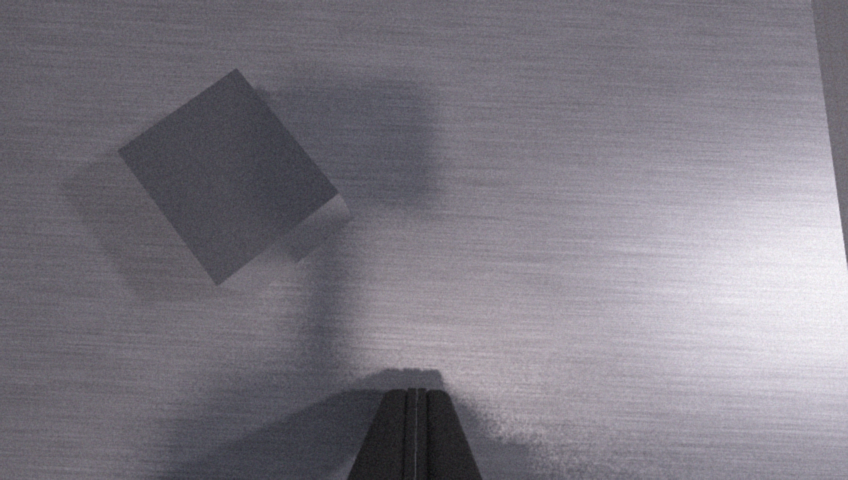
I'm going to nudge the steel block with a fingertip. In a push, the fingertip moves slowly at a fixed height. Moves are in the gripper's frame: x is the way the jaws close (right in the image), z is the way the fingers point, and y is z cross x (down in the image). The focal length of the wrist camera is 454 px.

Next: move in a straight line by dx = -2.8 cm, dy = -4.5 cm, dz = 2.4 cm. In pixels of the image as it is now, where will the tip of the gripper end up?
[310, 185]

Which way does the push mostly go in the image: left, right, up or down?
up

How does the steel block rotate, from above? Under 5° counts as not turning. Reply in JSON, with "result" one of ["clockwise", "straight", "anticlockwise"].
{"result": "anticlockwise"}
